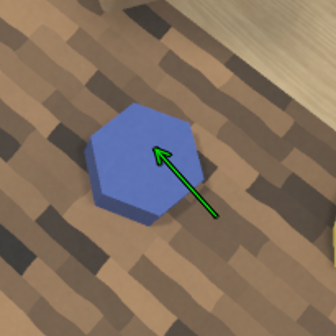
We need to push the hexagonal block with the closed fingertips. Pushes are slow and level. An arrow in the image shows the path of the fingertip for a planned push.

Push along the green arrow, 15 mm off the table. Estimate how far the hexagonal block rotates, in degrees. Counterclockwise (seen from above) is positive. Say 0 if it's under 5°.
37
